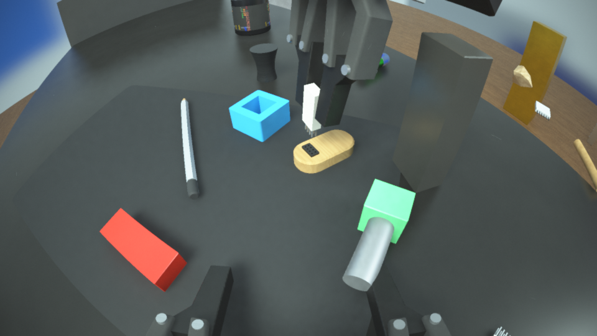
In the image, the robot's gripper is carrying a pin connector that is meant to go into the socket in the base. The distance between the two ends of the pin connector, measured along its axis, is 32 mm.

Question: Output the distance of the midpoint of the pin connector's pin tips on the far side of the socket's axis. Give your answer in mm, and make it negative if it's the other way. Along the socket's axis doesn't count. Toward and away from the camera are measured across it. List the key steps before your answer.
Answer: Leading end at (310, 132), socket at (310, 149)
Gap along the axis ≈ 13.8 mm
Pushed straight in, it lands at (310, 149)
Its miss has a component of 0.0 px farther from the camera
Scale that way ≈ 1.03 px/mm
Offset = 0.0 / 1.03 = 0.0 mm
=> 0.0
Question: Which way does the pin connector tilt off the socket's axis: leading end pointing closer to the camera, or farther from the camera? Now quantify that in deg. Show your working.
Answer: If it were straight, the pin connector would be seen about 52° from end-on
It's seen about 46° from end-on
Its tail end leans 52 - 46 = 6° closer to the camera, so its leading end points farther from the camera
=> Farther, 6°
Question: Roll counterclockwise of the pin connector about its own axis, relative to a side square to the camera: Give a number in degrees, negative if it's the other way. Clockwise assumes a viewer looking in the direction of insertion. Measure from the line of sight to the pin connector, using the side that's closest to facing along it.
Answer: 33
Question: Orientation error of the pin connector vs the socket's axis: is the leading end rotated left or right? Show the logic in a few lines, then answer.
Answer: Leading end at (310, 132)
30 mm back along its center line: (314, 91)
If it were straight, that would be at (310, 89)
The difference has a component of 3.7 px right
At about 1.87 px/mm, that's 3.7 / 1.87 = 2.0 mm
Its tail end leans asin(2.0 / 30) = 4° that way, so its leading end points left
=> Left
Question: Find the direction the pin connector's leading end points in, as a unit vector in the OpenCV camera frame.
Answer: [-0.03, 0.62, 0.78]
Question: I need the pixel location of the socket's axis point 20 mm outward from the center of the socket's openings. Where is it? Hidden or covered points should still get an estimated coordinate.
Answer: (310, 124)
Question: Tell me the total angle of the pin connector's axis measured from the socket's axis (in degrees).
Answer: 7°
